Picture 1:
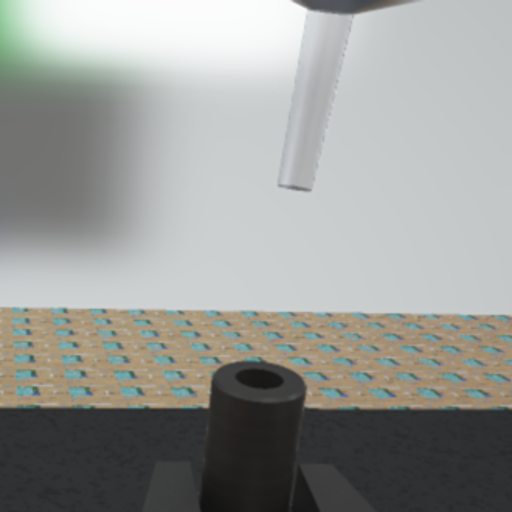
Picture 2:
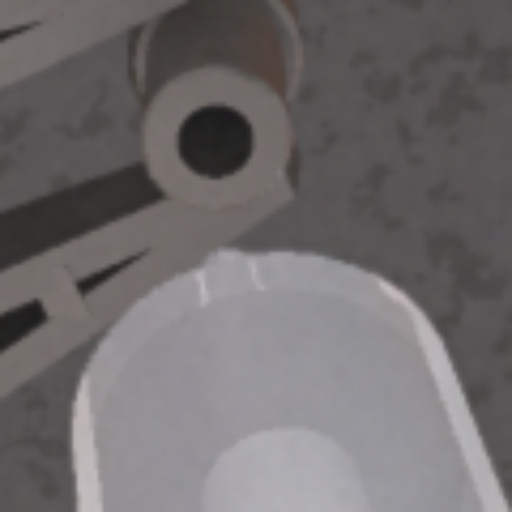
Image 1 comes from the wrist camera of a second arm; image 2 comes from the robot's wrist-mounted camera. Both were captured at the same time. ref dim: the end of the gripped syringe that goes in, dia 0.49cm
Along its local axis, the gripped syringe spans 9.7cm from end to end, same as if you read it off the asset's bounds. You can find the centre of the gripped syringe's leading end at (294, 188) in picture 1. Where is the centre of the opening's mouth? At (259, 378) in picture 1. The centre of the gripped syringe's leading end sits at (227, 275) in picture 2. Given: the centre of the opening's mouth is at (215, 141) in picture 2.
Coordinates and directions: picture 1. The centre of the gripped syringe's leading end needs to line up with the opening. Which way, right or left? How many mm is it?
1.2 mm left
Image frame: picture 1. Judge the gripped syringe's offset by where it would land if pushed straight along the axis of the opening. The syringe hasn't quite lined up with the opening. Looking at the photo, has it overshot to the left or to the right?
It has overshot to the right.
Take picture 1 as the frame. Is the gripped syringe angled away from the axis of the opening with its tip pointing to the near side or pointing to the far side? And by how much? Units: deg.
5.0 deg to the near side
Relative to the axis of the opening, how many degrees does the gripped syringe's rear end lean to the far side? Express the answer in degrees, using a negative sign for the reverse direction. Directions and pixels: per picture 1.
5.0
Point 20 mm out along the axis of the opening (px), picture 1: (279, 219)
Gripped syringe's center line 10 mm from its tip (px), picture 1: (313, 94)
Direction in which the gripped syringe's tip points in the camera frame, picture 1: [-0.12, 0.92, 0.37]
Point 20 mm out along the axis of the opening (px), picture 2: (216, 240)
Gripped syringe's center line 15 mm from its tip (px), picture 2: (252, 378)
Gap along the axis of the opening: 23.6 mm
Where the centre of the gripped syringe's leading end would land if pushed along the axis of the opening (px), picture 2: (224, 155)
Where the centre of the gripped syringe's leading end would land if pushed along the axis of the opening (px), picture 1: (269, 378)
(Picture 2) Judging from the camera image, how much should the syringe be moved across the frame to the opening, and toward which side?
0.7 mm toward the left
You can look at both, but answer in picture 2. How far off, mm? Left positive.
-0.7 mm
